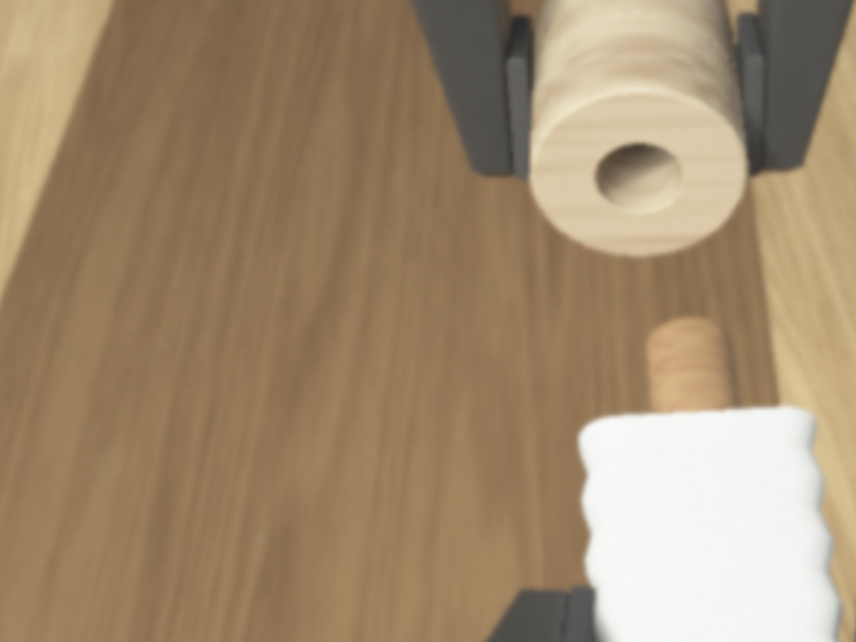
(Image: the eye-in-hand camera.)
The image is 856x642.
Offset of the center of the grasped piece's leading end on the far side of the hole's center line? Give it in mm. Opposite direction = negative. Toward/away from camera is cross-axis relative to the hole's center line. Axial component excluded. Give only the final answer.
+5.3
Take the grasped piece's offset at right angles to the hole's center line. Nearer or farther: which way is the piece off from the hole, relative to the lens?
Farther
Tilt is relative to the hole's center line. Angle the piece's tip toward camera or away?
away
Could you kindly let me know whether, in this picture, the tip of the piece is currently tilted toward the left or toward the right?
The tip is tilted toward the left.
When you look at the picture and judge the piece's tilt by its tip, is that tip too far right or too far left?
The tip is too far left.
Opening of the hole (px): [639, 178]
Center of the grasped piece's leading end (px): [689, 341]
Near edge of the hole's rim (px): [637, 143]
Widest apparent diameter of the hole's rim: 88 px
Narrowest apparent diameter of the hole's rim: 68 px
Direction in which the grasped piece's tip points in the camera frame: [-0.08, -0.88, 0.47]
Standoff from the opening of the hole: 19.4 mm
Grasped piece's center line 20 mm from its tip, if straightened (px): [698, 495]
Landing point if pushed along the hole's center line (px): [682, 213]
